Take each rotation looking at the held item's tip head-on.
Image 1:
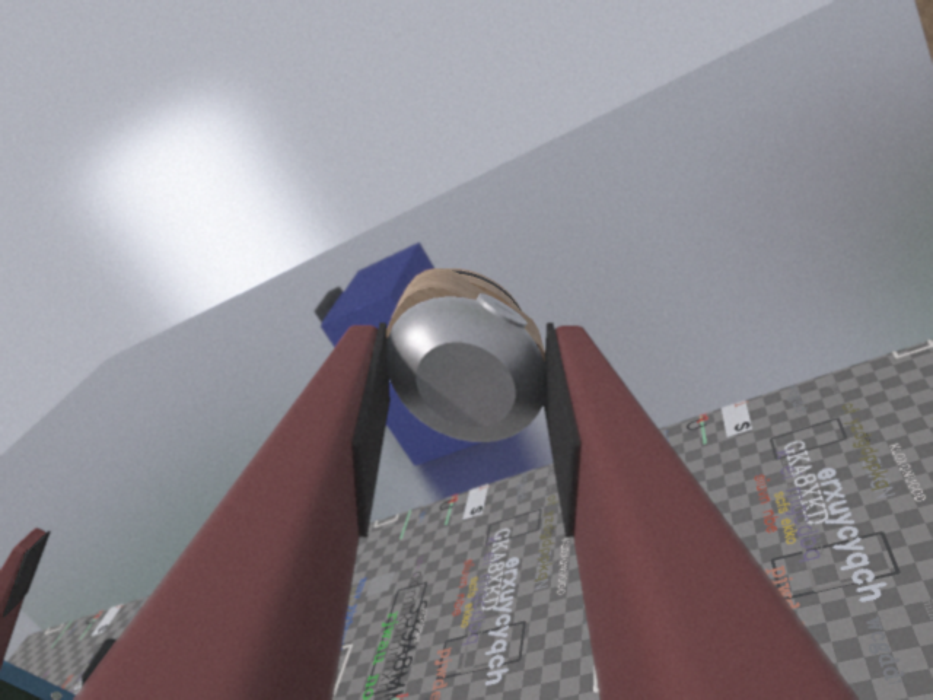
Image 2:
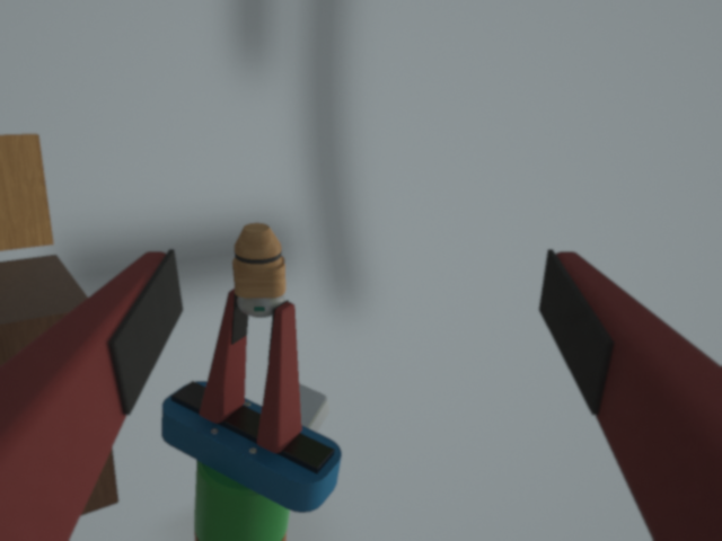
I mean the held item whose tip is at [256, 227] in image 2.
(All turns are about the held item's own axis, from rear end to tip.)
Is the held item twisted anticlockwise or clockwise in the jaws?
anticlockwise
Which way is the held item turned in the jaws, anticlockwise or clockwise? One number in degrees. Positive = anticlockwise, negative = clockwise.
31.0
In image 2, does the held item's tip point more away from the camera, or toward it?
toward
